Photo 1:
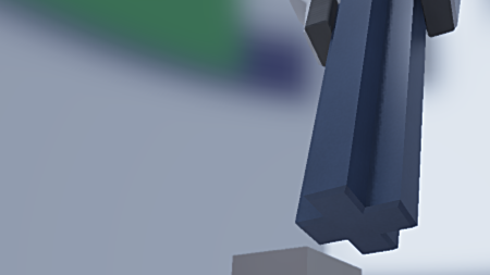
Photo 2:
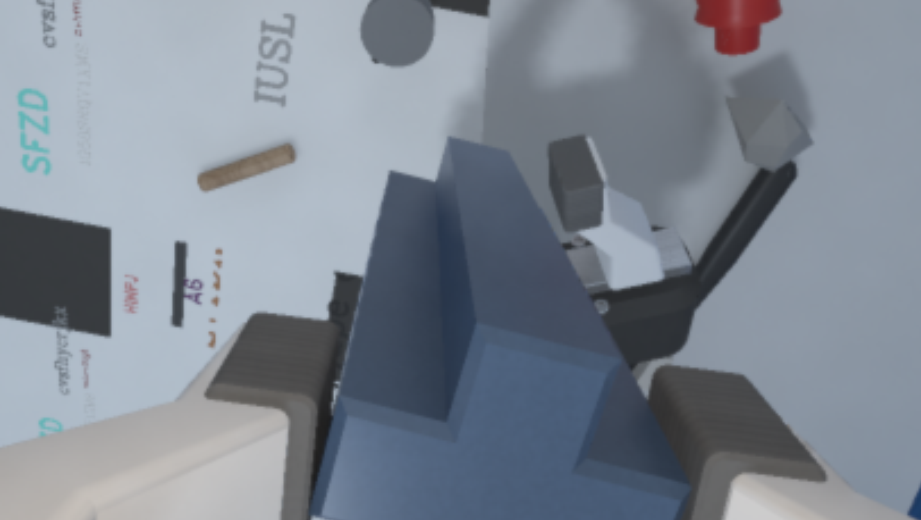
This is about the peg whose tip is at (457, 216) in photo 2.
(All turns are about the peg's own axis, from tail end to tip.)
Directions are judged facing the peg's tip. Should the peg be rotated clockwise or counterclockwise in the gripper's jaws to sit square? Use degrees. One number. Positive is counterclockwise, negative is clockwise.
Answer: -8
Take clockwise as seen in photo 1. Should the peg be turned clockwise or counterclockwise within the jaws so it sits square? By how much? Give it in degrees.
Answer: 8 degrees clockwise
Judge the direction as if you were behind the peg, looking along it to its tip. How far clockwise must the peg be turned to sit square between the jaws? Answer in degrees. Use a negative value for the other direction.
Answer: -8
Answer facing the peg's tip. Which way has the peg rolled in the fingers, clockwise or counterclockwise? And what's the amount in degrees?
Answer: 8 degrees counterclockwise
